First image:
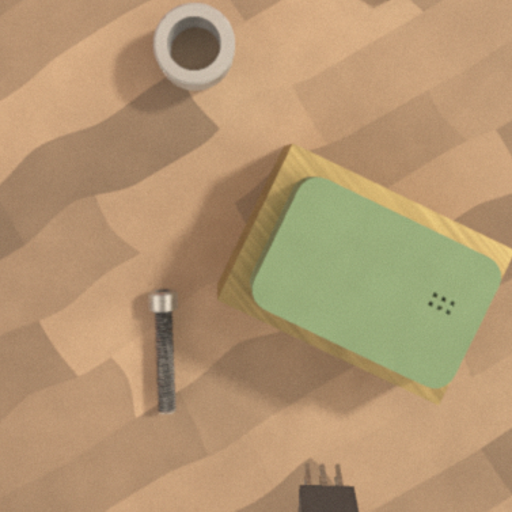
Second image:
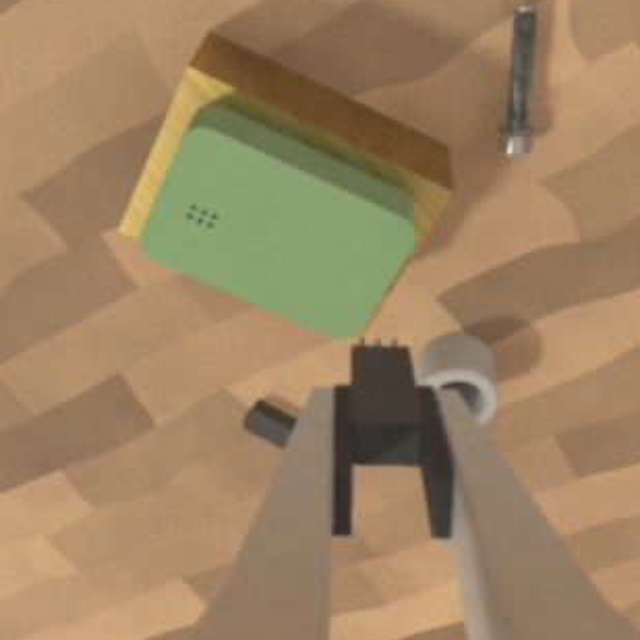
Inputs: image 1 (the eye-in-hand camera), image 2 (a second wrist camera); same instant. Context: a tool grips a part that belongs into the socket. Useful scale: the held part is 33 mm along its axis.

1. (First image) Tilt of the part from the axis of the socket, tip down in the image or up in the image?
Up
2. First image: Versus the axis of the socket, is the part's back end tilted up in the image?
No
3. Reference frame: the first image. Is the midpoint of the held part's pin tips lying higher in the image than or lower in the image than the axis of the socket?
Lower
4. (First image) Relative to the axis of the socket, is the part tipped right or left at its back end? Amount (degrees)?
2° left
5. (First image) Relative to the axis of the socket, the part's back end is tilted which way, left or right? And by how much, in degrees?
2° left
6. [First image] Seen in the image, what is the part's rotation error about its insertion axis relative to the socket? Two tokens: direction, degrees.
anticlockwise 25
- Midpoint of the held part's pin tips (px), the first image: x=321, y=471
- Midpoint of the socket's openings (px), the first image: x=441, y=303
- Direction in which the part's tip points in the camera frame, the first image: [0.03, -0.31, 0.95]
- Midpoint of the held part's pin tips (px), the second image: x=377, y=348
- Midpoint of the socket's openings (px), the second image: x=202, y=216
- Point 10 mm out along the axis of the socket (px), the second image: x=194, y=238
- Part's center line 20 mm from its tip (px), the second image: x=382, y=401
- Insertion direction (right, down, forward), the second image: [0.06, -0.49, 0.87]
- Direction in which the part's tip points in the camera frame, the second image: [0.01, -0.24, 0.97]
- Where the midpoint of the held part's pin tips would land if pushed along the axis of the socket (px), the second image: x=382, y=162
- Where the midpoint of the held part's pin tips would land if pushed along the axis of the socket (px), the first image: x=284, y=361
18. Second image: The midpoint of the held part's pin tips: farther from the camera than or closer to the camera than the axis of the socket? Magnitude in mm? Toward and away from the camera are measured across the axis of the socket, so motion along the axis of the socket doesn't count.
23.2 mm closer
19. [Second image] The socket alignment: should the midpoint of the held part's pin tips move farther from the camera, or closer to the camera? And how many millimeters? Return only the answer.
23.2 mm farther
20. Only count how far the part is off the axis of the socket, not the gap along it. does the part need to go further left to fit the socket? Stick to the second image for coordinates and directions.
yes
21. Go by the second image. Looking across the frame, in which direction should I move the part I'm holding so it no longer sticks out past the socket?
To the left.
